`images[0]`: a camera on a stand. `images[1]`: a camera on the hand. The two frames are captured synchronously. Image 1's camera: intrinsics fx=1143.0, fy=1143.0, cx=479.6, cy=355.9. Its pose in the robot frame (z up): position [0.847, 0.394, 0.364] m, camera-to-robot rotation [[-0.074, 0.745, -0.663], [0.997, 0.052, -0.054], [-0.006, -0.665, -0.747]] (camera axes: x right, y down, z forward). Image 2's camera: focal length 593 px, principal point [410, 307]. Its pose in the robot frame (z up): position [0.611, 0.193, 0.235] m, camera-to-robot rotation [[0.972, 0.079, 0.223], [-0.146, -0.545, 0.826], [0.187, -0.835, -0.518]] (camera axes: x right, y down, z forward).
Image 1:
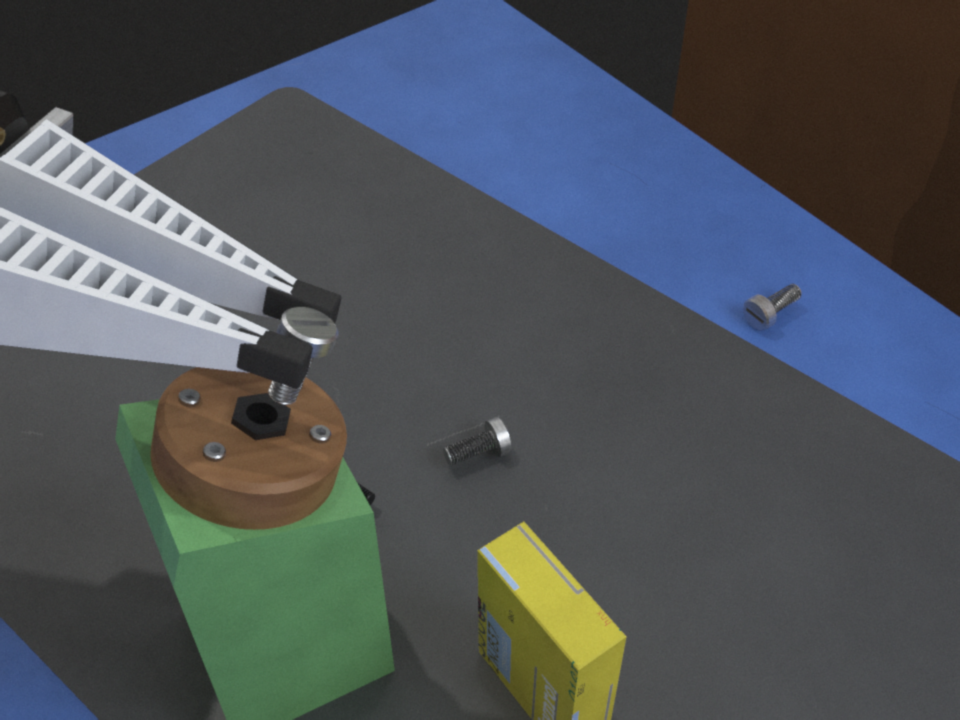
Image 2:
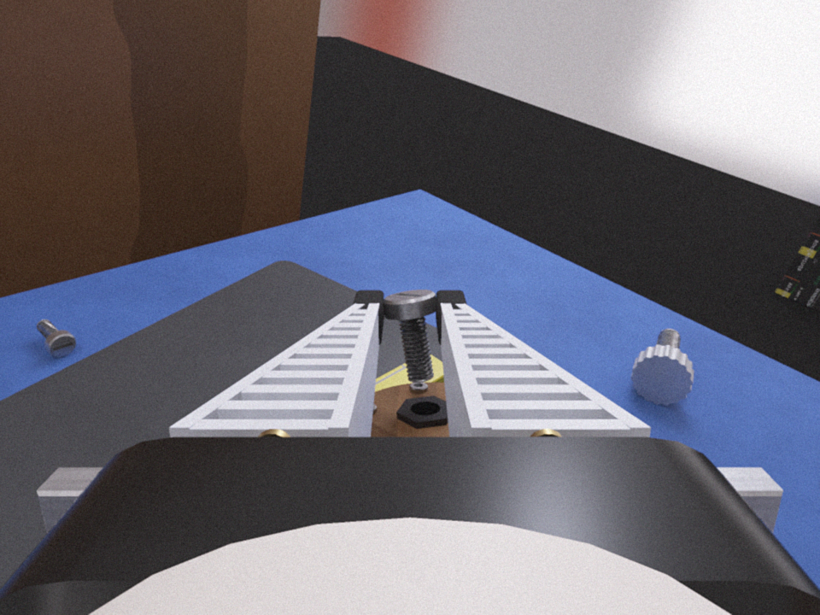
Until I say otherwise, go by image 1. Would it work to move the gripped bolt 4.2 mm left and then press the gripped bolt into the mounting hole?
Not yet. Swing the gripped bolt's tail end 7 degrees left and 6 degrees to the near side, pivoting on its tip. Then make that move, and guide it straight in.
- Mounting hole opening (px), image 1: [261, 413]
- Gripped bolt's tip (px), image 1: [282, 395]
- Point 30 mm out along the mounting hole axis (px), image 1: [281, 330]
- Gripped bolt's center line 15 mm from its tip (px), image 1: [299, 352]
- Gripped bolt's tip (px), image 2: [421, 378]
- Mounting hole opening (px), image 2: [425, 408]
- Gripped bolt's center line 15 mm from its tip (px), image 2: [413, 328]
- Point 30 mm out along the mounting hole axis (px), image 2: [423, 309]
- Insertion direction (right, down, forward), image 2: [0.03, 0.95, 0.30]
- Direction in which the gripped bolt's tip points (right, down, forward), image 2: [0.15, 0.97, 0.21]
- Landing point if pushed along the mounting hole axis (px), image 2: [421, 402]
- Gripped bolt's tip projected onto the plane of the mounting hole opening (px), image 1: [277, 416]
